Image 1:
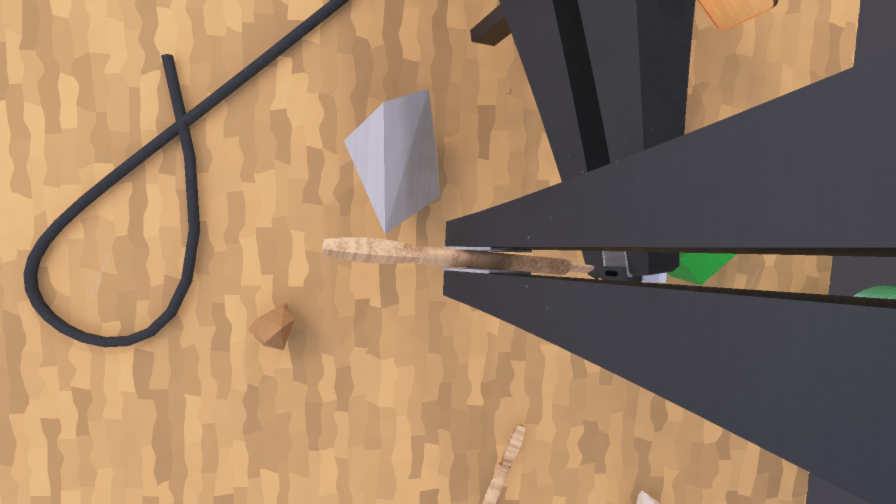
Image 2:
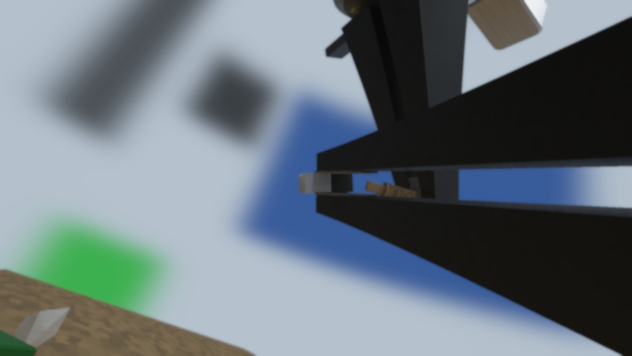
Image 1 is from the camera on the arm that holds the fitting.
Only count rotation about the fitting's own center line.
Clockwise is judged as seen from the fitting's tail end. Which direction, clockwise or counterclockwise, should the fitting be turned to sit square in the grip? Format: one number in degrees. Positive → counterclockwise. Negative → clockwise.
-20
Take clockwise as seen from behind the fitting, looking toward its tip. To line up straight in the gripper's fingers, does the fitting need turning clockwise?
yes
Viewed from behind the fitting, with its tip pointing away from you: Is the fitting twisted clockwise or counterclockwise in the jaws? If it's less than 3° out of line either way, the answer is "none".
counterclockwise
